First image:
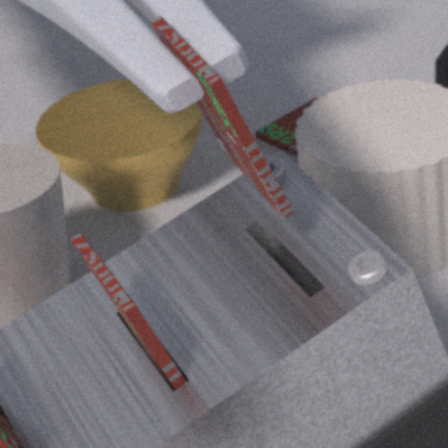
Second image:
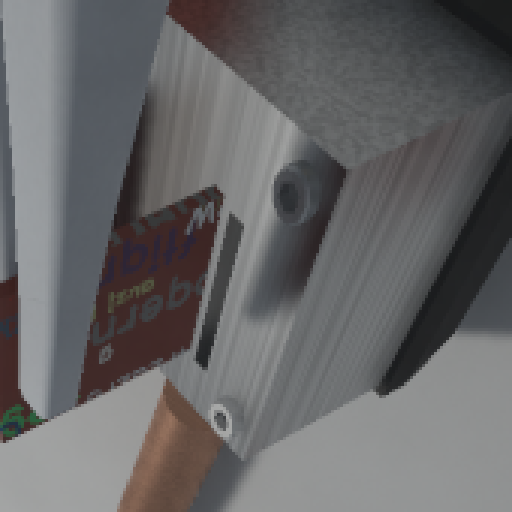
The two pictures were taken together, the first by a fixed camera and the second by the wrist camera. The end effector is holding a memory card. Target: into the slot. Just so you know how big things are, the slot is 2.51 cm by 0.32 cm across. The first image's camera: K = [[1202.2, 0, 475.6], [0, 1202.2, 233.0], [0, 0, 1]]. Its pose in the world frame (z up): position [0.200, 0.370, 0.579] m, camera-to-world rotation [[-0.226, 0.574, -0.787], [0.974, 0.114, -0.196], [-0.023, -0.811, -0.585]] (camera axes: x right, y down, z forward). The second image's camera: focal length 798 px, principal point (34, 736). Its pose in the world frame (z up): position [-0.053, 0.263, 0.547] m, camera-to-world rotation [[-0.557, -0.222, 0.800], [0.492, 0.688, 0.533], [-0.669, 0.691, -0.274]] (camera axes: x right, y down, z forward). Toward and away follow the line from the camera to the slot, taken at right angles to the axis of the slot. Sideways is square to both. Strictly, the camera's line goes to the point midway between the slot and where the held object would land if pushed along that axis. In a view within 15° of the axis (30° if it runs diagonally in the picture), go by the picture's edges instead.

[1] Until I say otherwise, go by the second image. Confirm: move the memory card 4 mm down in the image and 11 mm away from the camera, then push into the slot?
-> Not yet. Swing the memory card's rear end 4° towards the camera, pivoting on its leading end. Turn it 2° counterclockwise, as seen from its rear end. Then make that move, and push it straight in.
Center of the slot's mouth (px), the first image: (283, 257)
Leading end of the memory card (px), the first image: (259, 182)
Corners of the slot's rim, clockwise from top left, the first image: (244, 229), (259, 219), (325, 287), (310, 297)
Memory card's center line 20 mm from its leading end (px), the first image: (214, 102)
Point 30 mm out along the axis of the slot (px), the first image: (219, 130)
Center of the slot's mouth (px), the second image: (216, 299)
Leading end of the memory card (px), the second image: (202, 275)
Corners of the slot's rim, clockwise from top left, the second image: (229, 211), (244, 225), (206, 372), (194, 360)
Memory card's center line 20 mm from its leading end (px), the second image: (73, 337)
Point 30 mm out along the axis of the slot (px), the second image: (49, 382)
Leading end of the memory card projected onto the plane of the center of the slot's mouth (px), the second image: (253, 250)
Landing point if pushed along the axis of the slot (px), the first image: (276, 216)
